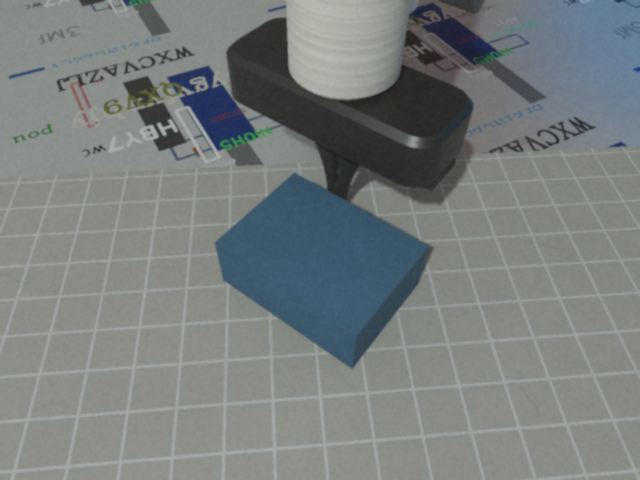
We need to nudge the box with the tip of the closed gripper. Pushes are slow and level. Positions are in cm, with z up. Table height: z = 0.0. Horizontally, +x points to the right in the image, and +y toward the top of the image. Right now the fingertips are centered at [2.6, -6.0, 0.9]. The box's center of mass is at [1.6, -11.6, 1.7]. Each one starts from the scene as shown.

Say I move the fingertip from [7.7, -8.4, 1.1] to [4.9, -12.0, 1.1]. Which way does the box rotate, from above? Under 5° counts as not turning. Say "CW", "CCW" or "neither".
CW

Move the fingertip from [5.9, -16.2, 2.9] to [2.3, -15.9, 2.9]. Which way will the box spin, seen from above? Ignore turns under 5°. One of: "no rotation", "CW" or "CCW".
CW

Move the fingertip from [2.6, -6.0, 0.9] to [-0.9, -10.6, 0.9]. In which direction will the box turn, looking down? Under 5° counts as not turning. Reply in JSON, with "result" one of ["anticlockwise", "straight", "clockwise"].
{"result": "anticlockwise"}

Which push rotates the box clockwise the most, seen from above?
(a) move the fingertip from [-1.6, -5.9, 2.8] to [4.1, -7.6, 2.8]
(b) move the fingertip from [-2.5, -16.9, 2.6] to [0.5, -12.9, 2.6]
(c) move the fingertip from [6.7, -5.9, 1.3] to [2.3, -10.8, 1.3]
(a)

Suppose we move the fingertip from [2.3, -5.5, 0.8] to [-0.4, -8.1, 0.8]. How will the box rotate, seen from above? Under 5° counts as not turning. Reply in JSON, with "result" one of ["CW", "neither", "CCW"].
{"result": "CCW"}

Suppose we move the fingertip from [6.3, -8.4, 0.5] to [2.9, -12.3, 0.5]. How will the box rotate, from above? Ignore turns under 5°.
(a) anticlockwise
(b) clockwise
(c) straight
b

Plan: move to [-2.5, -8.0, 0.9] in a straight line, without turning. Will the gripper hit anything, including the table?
Yes

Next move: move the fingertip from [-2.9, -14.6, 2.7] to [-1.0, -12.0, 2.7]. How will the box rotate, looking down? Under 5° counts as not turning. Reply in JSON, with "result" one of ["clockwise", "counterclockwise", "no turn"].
{"result": "clockwise"}

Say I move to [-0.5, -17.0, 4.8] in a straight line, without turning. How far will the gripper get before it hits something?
About 1.8 cm
